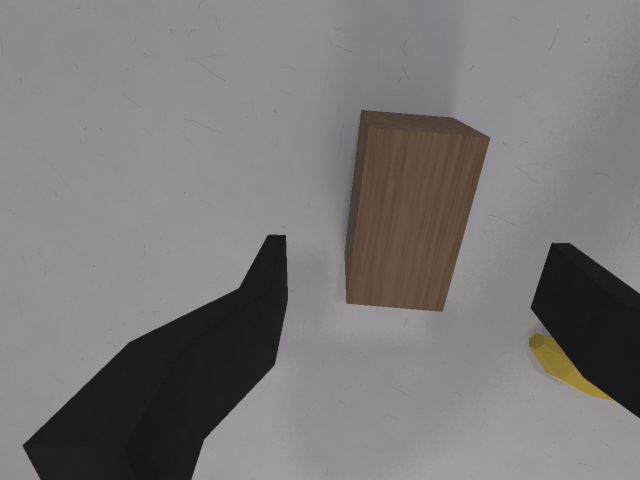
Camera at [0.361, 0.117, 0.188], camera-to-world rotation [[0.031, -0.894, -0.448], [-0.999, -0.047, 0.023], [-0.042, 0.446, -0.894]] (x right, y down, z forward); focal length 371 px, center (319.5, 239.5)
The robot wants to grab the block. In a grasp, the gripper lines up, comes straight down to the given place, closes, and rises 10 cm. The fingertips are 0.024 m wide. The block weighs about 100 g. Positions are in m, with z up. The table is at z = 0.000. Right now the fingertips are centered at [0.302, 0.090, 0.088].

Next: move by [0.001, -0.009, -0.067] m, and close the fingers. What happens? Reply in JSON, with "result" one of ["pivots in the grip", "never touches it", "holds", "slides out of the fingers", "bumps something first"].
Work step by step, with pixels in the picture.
Open fingertips: [322, 194] and [489, 198]
Their height above the table: 0.021 m
Way in: clear.
The fingers overlap it by 0.027 m from their tips.
Width at the pads: 0.044 m
Once gripped, the pads press on it head-on.
Weight: about 100 g
Center of mass: [401, 208], 0.005 m horizontally from the middle of where it's gripped
The pads can hold that.
Answer: {"result": "holds"}

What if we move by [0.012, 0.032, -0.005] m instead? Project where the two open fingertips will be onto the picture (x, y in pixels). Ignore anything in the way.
[185, 221] and [437, 228]

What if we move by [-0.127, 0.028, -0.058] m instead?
[254, 396] and [382, 402]

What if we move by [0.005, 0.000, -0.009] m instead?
[290, 241] and [530, 248]

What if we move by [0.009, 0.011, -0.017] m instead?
[260, 219] and [489, 225]

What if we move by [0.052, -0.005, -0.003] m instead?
[304, 90] and [613, 96]

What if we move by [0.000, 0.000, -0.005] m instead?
[288, 261] and [533, 269]

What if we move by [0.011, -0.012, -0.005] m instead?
[325, 232] and [582, 239]
